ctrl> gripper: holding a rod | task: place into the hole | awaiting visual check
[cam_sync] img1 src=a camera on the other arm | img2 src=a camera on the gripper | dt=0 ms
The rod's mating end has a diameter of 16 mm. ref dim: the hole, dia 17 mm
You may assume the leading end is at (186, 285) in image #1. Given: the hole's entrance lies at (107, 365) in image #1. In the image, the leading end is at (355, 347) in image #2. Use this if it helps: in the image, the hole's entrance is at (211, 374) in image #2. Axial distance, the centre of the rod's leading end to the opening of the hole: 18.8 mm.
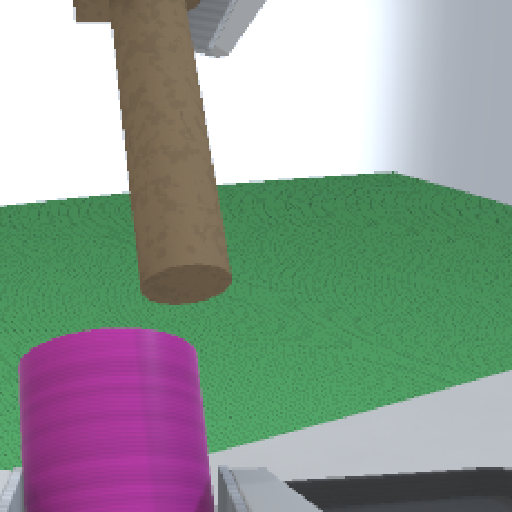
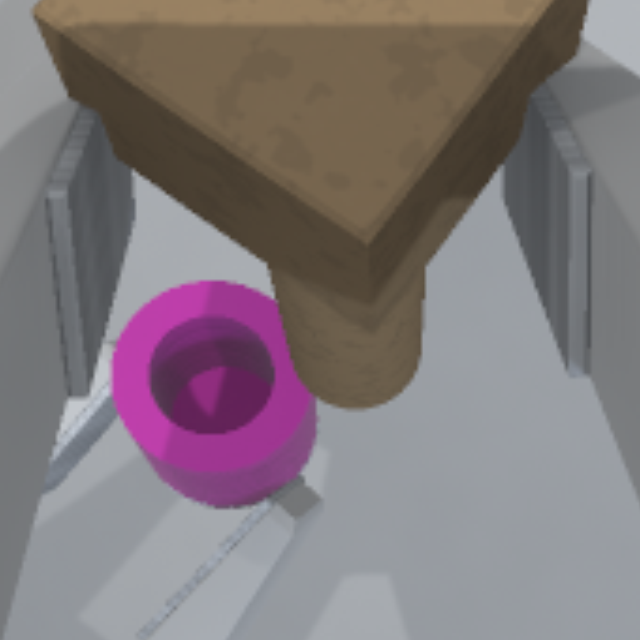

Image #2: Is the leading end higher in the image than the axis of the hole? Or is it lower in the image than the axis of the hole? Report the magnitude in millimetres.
lower, 0.8 mm

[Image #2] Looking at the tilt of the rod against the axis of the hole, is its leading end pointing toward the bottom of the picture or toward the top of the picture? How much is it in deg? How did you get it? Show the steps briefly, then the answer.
Leading end at (355, 347)
50 mm back along its center line: (342, 207)
If it were straight, that would be at (358, 206)
The difference has a component of 1.1 px toward the bottom of the picture
At about 10.0 px/mm, that's 1.1 / 10.0 = 0.1 mm
Its tail end leans asin(0.1 / 50) = 0° that way
=> 0°

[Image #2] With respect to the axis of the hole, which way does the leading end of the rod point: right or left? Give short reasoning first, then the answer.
Leading end at (355, 347)
50 mm back along its center line: (342, 207)
If it were straight, that would be at (358, 206)
The difference has a component of 16.0 px left
At about 10.89 px/mm, that's 16.0 / 10.89 = 1.5 mm
Its tail end leans asin(1.5 / 50) = 2° that way, so its leading end points right
=> right
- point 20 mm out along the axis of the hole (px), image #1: (99, 250)
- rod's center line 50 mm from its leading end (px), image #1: (155, 63)
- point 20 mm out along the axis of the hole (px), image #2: (197, 335)
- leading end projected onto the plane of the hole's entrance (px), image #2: (355, 383)
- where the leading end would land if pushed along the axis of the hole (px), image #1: (198, 386)

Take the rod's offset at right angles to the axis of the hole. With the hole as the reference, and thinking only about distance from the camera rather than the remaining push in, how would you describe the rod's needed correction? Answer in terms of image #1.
Closer to the camera

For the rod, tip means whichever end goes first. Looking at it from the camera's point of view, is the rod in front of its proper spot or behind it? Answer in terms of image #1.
behind
